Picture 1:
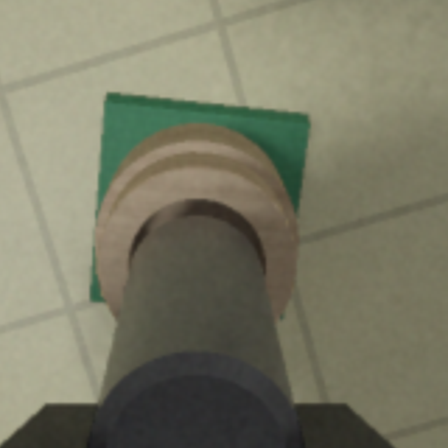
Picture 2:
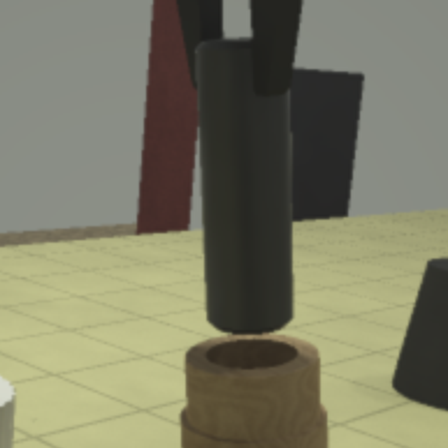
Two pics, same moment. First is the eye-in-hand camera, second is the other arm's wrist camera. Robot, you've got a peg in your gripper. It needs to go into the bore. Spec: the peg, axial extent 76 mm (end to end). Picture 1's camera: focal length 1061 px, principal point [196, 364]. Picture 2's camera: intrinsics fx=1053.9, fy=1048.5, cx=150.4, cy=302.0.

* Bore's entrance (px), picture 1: [196, 267]
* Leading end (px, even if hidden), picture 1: [195, 279]
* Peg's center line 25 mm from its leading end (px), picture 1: [195, 321]
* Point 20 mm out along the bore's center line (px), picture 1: [196, 297]
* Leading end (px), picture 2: [249, 324]
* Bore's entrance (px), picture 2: [251, 353]
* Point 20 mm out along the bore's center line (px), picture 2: [249, 283]
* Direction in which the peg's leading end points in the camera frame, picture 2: [0.05, 0.96, 0.27]
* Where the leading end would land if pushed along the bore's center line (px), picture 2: [250, 353]
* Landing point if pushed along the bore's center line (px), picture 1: [195, 267]

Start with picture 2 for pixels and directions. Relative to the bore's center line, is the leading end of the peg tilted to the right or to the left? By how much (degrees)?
0°
